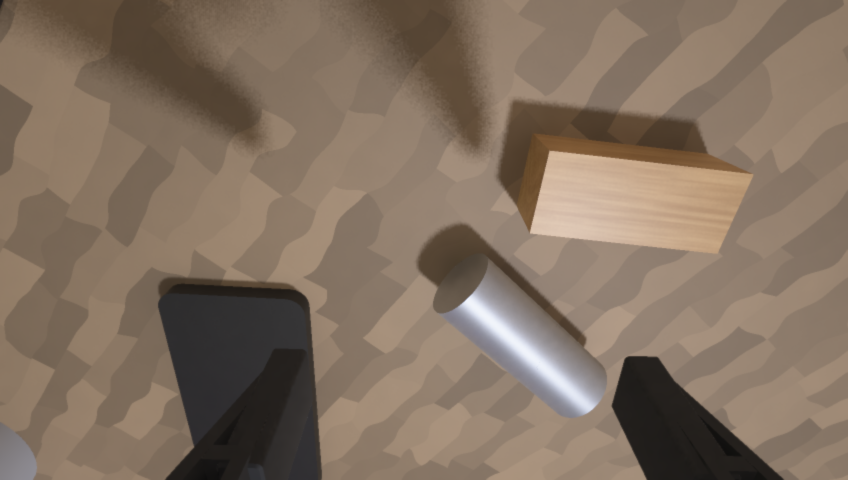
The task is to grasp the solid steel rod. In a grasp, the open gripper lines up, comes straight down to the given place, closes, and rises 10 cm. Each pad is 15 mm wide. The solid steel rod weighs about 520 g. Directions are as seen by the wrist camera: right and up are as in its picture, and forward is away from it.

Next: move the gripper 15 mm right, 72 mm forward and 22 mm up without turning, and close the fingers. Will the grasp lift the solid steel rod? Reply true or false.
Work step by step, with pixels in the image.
Open fingertips: (390, 268) and (575, 272)
Their height above the table: 17 mm
Way in: clear.
The fingers overlap it by 15 mm from their tips.
They meet a corner or a slope.
That's too steep for friction to hold.
Answer: false

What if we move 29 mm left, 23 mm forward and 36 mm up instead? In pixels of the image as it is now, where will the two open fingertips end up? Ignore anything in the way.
(236, 232) and (488, 237)

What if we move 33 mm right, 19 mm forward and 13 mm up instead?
(438, 312) and (699, 317)

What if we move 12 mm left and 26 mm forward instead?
(293, 349) and (539, 354)

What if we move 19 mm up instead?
(310, 298) and (616, 304)

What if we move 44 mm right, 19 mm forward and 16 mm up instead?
(475, 300) and (736, 305)

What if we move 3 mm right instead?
(320, 375) and (627, 381)

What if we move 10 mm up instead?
(310, 334) and (616, 340)
